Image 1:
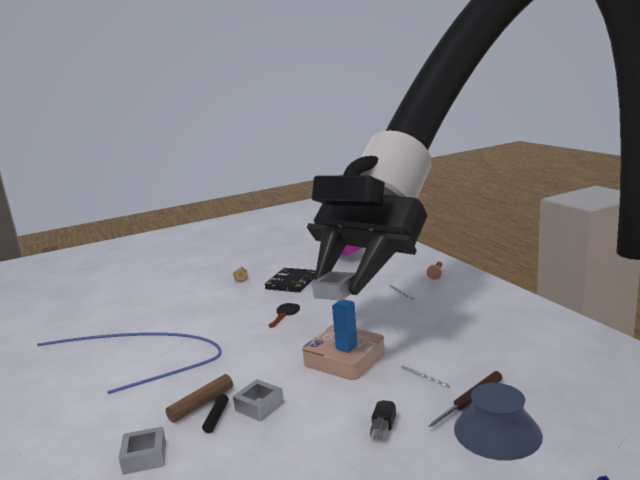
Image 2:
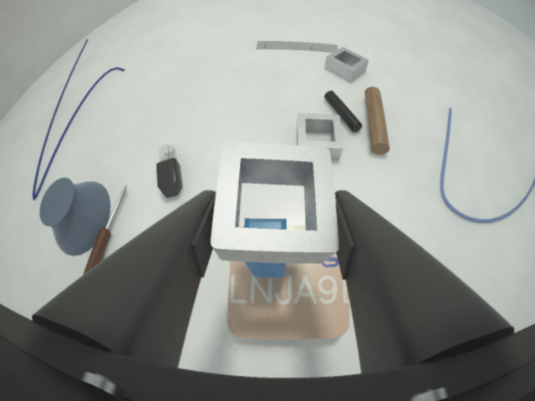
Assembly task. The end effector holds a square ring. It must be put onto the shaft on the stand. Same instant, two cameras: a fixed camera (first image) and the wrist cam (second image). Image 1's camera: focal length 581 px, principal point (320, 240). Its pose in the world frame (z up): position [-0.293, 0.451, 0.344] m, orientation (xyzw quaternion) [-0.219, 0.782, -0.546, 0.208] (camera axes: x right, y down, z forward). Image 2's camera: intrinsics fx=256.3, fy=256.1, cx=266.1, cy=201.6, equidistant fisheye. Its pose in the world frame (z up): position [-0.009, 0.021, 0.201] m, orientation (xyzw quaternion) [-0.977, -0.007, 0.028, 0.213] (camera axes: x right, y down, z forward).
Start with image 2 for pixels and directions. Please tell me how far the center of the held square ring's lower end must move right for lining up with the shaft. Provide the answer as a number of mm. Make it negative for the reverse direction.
-3.7
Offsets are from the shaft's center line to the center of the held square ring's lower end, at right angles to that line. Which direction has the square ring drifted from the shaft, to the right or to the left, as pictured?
It has drifted to the right.
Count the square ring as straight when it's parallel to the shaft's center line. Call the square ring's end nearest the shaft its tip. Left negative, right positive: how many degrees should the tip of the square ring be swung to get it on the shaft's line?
6.0°
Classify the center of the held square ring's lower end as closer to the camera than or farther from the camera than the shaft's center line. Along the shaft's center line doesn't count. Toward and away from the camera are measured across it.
Farther
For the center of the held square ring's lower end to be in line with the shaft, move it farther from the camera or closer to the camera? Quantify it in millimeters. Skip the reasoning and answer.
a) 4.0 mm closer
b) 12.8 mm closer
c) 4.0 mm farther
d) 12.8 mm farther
a
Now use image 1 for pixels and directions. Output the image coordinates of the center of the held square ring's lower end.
(336, 292)
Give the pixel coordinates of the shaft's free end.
(343, 302)
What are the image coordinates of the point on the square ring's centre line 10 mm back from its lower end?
(335, 282)
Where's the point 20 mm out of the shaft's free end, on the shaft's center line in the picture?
(341, 282)
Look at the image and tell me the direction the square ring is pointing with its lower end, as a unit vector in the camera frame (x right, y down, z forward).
[0.17, 0.95, 0.26]
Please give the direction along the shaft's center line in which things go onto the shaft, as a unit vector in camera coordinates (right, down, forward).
[0.09, 0.94, 0.32]
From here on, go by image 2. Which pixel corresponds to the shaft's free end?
(264, 236)
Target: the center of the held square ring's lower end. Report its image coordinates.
(272, 213)
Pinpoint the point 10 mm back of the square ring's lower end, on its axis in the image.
(275, 199)
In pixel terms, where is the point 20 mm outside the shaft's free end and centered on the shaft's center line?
(260, 215)
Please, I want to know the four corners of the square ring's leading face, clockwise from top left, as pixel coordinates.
(227, 168), (318, 173), (324, 263), (218, 260)
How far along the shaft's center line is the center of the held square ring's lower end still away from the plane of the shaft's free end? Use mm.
10.5 mm
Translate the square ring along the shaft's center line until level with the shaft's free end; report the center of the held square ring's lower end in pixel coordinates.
(273, 224)
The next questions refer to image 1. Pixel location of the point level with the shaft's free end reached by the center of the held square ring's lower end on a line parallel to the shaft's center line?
(337, 303)
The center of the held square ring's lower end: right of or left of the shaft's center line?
Left
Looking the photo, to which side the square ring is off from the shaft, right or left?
Left
